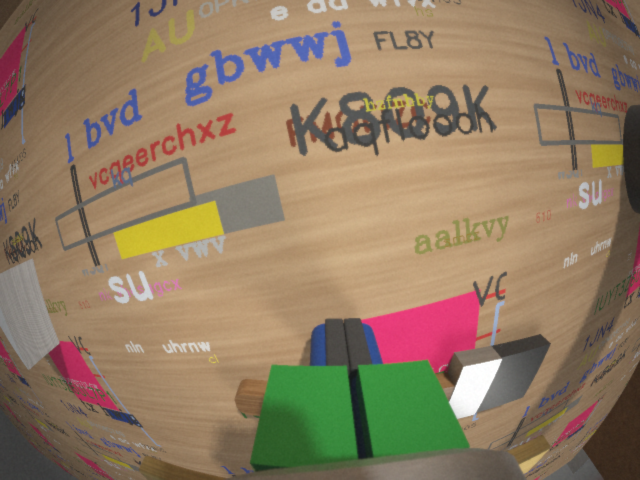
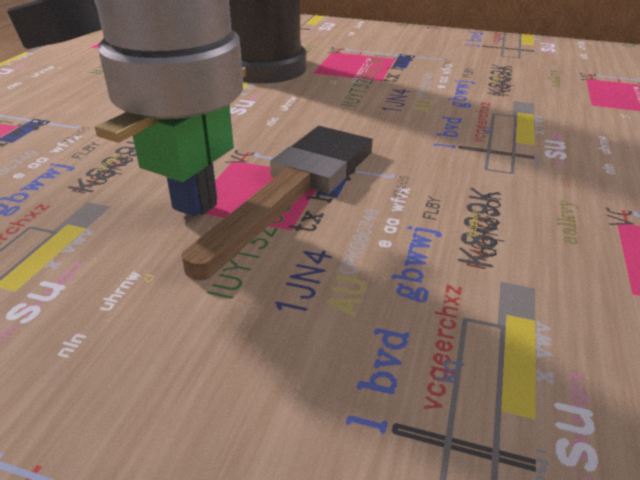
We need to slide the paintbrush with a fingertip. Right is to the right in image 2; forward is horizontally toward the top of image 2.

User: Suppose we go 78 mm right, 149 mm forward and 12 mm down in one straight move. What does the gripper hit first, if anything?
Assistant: The table
